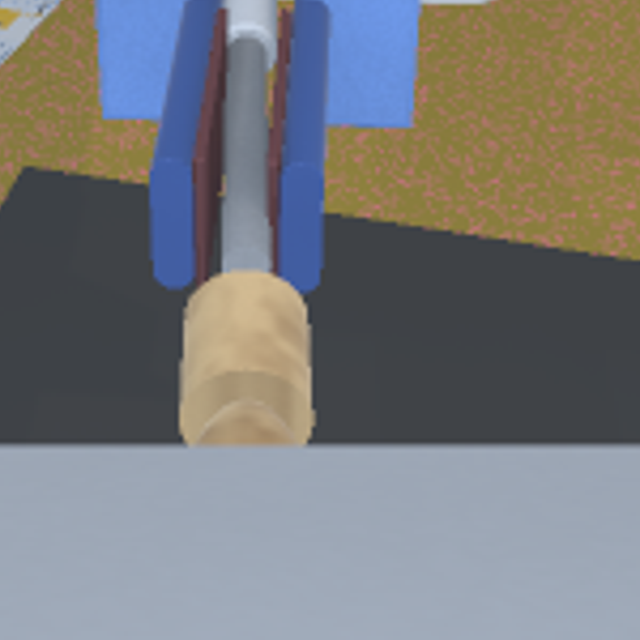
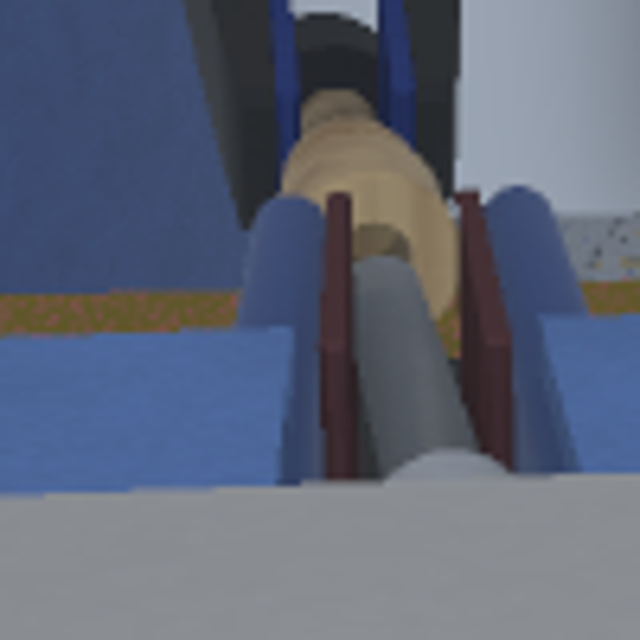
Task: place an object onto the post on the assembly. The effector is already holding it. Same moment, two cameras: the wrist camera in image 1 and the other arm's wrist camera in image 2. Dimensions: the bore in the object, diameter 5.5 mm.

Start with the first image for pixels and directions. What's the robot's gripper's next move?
It's lined up and straight, so push it straight on.

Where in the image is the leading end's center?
(246, 318)

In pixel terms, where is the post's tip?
(246, 266)

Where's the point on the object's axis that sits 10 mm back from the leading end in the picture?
(246, 383)

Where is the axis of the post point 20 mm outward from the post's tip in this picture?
(246, 392)

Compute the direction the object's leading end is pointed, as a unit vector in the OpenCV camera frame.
[0.00, -0.57, 0.82]

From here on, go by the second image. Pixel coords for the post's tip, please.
(382, 292)

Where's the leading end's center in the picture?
(373, 262)

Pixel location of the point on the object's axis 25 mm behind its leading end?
(352, 188)

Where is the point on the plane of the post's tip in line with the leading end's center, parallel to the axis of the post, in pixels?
(382, 292)

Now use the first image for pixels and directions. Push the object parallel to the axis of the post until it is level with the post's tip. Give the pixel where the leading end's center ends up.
(246, 266)
